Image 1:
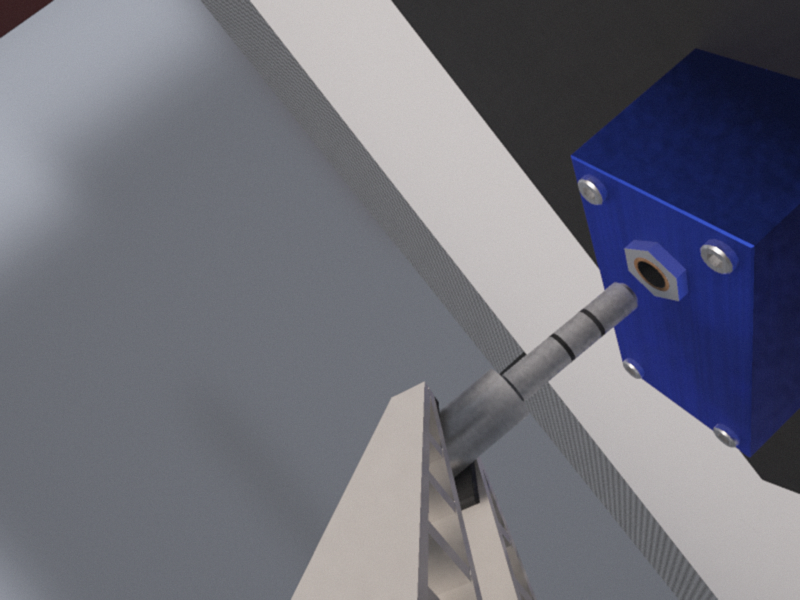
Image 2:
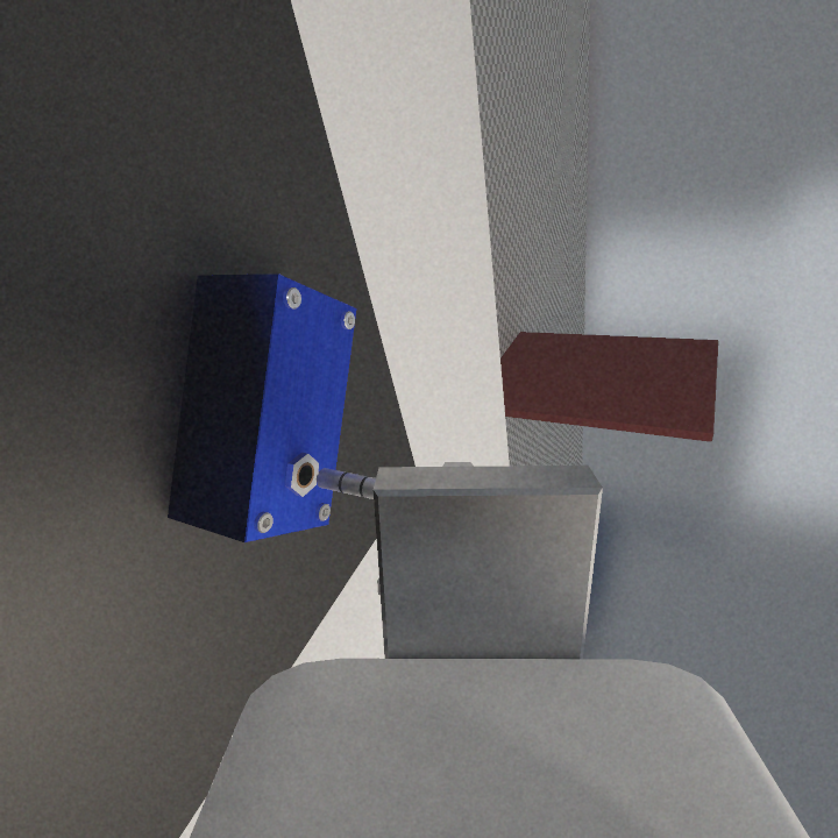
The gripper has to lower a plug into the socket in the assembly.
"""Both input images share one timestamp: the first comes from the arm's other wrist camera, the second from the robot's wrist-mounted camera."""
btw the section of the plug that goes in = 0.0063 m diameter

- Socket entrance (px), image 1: (651, 274)
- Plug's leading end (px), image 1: (628, 292)
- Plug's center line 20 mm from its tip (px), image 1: (549, 358)
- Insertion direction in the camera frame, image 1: [0.75, -0.64, 0.14]
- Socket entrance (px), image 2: (305, 475)
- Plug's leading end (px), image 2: (320, 477)
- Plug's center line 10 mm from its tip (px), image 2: (347, 482)
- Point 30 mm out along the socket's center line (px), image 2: (384, 492)
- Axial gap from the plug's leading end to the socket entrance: 0.006 m
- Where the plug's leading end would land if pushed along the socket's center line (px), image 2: (306, 474)
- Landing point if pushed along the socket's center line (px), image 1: (649, 273)
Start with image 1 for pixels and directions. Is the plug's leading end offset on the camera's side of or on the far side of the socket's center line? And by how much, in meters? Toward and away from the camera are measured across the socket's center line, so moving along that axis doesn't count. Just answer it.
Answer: Far side, 0.001 m
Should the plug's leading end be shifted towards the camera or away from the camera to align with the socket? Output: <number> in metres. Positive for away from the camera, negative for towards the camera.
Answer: -0.001
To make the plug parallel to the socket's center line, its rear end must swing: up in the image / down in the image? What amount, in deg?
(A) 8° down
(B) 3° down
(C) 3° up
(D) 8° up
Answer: B
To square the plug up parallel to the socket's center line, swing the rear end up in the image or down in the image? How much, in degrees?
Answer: Down, 3°
